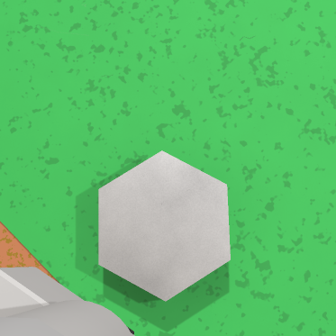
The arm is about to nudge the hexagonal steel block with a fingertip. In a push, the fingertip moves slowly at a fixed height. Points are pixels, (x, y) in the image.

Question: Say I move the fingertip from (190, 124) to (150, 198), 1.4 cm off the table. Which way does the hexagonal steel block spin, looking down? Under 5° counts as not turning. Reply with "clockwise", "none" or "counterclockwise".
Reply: counterclockwise
